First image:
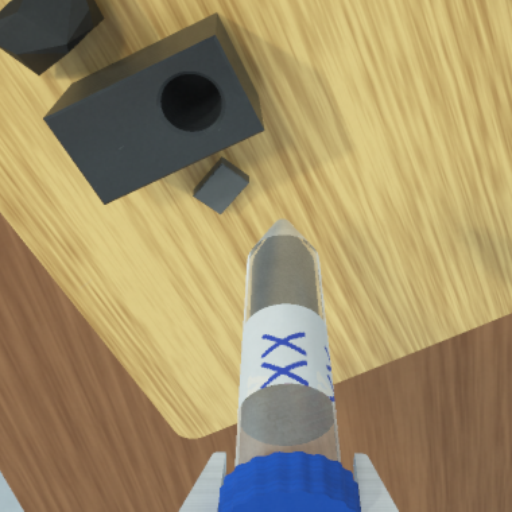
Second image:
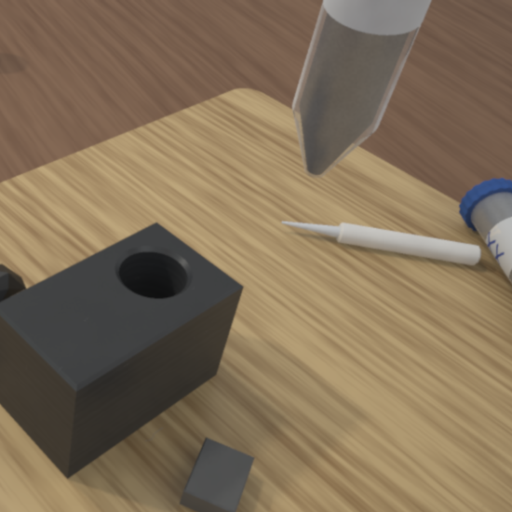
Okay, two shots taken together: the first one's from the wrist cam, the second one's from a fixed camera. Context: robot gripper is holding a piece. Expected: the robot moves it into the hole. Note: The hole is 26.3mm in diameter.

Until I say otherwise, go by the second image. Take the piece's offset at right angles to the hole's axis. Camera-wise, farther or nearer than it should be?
Nearer
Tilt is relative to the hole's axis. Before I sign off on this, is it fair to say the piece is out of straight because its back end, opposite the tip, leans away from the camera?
No
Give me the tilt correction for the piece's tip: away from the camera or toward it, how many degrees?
Toward the camera, 7.0°
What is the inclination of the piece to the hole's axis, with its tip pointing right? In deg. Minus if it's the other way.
0.5
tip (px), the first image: [282, 225]
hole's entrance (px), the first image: [191, 104]
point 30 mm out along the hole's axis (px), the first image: [187, 129]
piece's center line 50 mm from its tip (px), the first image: [284, 325]
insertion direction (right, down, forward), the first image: [-0.11, -0.45, 0.89]
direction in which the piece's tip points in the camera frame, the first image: [-0.03, -0.53, 0.85]
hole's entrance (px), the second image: [153, 271]
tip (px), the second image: [314, 171]
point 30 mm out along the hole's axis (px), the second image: [165, 208]
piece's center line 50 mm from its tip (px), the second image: [367, 22]
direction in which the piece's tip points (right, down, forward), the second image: [-0.02, 0.64, 0.77]
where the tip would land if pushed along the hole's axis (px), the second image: [266, 308]
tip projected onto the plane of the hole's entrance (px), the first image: [270, 159]
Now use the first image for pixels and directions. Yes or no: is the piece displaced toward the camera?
No
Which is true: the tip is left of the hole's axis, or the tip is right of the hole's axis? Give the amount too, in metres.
right, 0.0344 m
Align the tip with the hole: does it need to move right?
no
